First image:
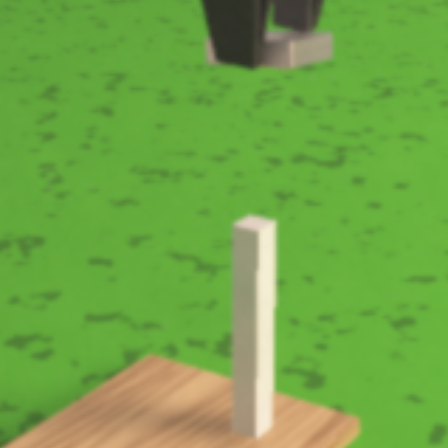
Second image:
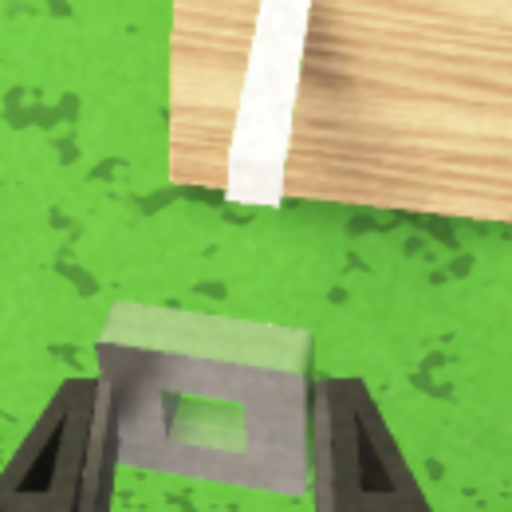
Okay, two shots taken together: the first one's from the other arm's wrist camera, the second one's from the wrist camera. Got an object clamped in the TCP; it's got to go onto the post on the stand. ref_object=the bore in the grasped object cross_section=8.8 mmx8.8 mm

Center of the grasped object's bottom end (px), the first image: [270, 61]
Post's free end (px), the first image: [254, 223]
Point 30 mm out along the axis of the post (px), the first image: [255, 99]
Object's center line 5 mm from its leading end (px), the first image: [270, 39]
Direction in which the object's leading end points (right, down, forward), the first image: [0.01, 0.99, 0.17]
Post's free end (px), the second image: [254, 182]
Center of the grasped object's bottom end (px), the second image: [217, 378]
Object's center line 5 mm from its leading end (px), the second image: [206, 415]
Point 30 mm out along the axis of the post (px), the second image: [226, 341]
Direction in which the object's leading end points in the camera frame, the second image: [0.22, -0.72, 0.66]
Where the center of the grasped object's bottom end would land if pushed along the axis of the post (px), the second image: [257, 159]
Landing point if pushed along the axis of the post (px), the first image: [267, 226]

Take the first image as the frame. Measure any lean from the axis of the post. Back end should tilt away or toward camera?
toward

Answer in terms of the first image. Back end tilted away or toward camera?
away

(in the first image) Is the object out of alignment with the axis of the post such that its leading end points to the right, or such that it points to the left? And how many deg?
Right, 1 deg

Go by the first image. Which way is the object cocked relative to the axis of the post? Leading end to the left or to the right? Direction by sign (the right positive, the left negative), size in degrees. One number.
1

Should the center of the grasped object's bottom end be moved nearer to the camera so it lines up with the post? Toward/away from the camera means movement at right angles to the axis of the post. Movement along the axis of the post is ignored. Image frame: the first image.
No

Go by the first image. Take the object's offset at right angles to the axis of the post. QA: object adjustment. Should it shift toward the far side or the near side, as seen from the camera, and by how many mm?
Far side, 2.1 mm

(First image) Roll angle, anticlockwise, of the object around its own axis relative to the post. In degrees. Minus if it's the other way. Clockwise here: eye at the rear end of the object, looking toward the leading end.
4
